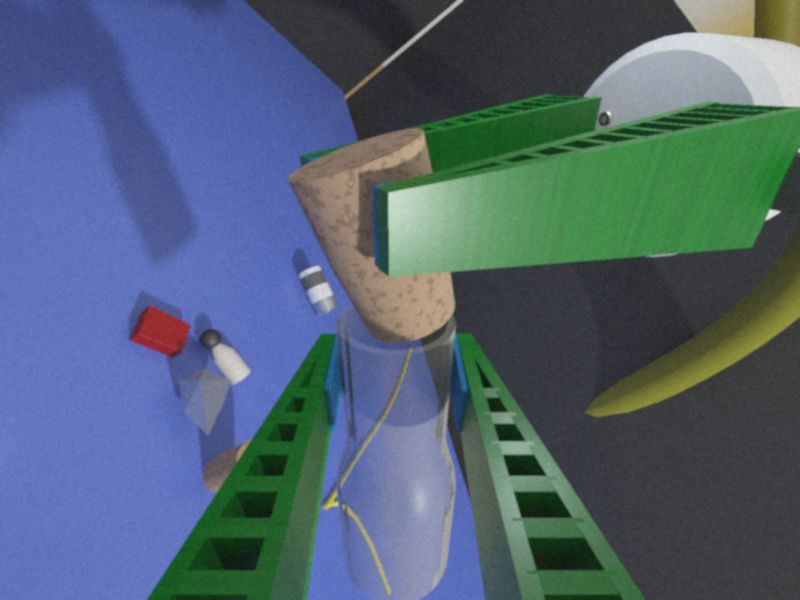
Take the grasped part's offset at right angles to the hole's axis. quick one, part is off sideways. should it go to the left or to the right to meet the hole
to the left
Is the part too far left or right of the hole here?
right
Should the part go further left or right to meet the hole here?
left
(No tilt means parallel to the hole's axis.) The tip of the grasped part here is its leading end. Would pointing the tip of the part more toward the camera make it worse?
No
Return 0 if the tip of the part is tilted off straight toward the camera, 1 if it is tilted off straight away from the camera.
1
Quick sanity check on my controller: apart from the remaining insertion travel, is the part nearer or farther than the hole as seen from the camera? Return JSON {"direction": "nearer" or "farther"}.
{"direction": "nearer"}
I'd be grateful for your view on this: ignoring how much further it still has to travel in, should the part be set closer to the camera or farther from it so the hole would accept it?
farther
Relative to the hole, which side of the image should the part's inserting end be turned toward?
Left
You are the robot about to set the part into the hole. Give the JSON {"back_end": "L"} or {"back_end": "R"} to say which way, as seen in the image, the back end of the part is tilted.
{"back_end": "L"}
